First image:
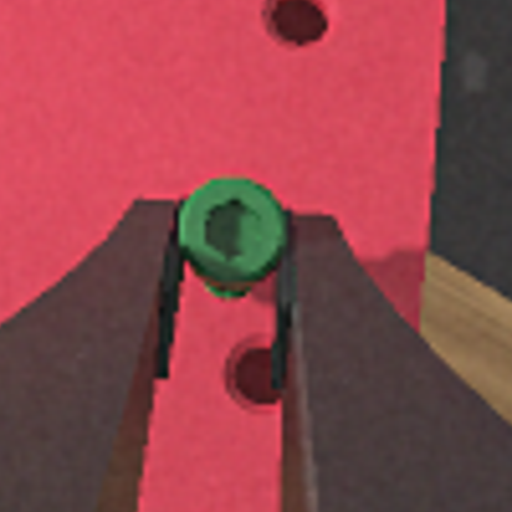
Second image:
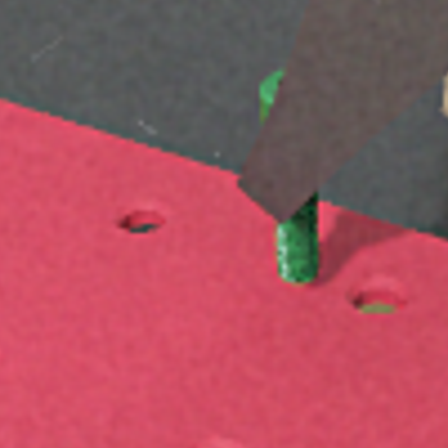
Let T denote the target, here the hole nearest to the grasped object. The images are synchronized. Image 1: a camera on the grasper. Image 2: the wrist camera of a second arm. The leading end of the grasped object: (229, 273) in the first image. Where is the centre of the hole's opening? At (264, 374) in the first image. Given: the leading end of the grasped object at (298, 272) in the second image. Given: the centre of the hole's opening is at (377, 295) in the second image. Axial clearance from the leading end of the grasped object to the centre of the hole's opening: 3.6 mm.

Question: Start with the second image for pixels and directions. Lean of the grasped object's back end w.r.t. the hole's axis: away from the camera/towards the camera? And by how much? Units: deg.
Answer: towards, 3°

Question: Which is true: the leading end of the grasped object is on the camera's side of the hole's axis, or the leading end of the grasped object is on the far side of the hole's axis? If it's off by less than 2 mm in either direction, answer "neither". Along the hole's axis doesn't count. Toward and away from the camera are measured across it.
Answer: neither

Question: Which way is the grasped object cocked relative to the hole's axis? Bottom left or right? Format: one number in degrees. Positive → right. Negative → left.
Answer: -1

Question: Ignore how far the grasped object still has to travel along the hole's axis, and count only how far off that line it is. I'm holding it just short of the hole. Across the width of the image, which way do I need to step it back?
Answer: To the right.

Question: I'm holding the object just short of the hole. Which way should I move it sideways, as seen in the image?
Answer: Right.

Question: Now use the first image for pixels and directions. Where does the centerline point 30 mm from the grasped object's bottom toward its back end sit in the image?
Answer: (232, 230)

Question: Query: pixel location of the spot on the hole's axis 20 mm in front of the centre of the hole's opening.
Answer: (277, 353)

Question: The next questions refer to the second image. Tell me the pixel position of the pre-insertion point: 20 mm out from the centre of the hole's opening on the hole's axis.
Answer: (375, 174)

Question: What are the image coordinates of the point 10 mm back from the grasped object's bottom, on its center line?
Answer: (297, 214)

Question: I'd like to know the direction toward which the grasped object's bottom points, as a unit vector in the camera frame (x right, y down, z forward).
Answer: [0.06, 0.80, 0.60]

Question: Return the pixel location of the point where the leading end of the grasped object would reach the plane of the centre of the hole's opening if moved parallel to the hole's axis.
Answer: (299, 292)

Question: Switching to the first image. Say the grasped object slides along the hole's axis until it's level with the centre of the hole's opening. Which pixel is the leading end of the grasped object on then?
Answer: (228, 278)

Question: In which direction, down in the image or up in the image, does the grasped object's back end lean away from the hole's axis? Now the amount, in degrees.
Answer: down, 2°

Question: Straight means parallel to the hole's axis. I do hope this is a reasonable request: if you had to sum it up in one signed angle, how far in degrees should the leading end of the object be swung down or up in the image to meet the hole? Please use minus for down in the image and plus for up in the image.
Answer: -2°
